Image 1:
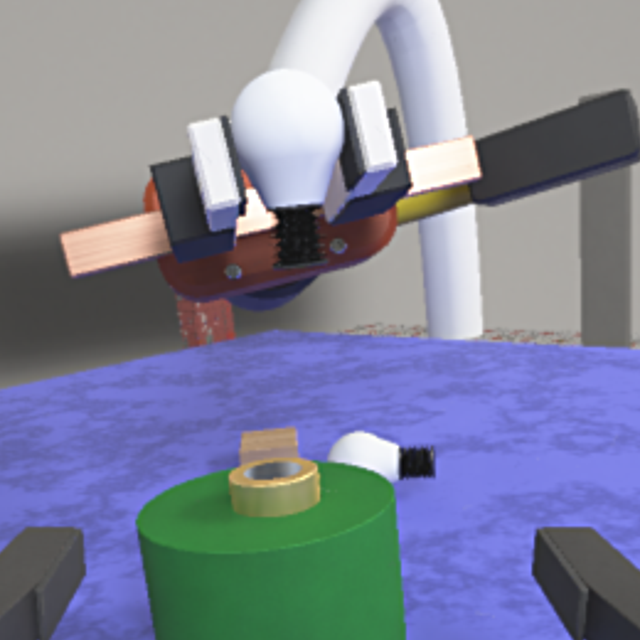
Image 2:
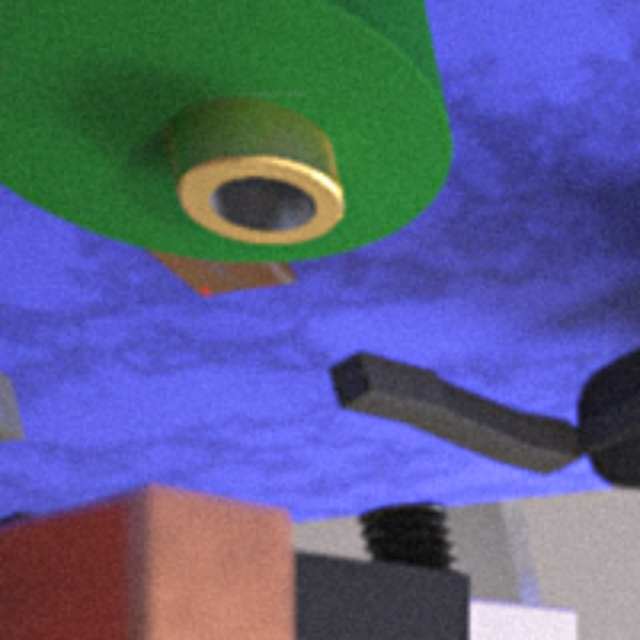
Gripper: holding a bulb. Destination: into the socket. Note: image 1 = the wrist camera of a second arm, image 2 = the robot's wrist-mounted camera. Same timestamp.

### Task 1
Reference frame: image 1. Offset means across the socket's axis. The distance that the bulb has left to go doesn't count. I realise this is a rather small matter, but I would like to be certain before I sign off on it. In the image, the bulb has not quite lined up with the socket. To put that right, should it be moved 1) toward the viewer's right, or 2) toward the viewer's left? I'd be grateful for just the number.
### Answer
2

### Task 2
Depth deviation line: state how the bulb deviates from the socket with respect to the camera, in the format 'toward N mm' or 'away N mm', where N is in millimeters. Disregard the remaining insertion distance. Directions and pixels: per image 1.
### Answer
toward 2.5 mm
